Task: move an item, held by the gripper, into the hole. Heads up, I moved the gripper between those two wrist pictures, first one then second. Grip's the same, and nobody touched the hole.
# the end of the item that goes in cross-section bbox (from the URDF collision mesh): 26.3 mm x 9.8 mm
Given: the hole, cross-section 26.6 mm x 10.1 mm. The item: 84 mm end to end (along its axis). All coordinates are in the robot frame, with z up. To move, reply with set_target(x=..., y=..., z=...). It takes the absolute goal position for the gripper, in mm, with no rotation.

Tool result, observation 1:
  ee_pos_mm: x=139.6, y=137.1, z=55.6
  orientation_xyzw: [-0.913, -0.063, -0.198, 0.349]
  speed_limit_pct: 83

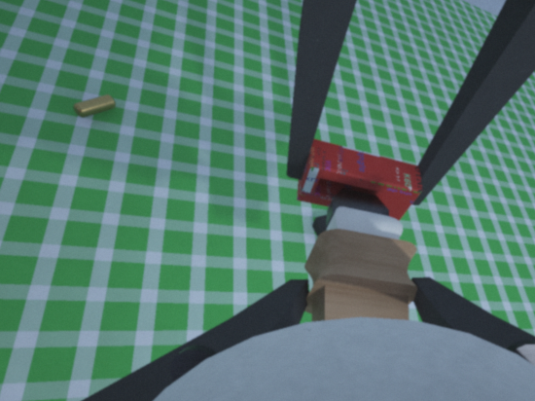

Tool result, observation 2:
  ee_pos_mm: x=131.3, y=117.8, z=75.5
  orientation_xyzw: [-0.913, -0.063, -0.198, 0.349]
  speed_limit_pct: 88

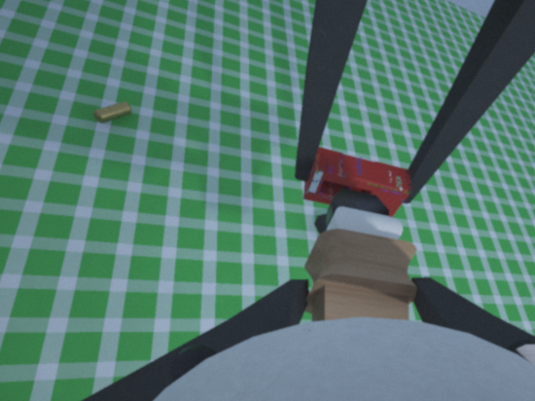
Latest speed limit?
88%
